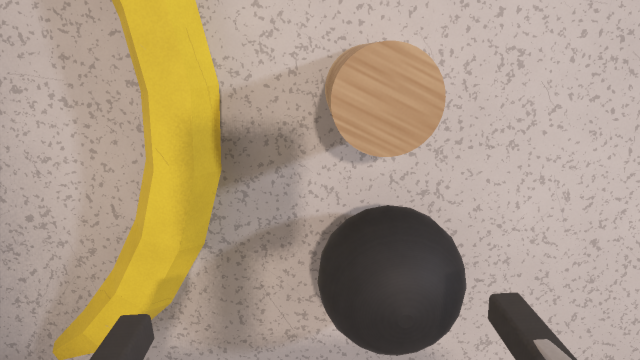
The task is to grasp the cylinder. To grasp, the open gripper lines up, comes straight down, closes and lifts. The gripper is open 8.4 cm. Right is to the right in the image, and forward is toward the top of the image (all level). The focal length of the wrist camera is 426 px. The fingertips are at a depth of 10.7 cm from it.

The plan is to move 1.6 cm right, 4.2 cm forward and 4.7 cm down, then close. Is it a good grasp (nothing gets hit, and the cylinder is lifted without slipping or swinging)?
Yes

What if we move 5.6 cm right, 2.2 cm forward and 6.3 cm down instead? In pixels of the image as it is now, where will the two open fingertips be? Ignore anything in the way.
(351, 172) and (570, 160)
